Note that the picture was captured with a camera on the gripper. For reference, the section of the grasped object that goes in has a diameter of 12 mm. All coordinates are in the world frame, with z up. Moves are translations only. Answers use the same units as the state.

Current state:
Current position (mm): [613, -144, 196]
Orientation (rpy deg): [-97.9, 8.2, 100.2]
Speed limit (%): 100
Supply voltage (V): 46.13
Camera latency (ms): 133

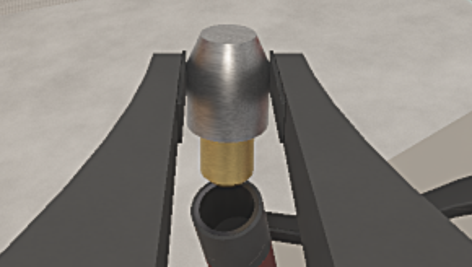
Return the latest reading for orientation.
[-97.9, 8.2, 100.2]
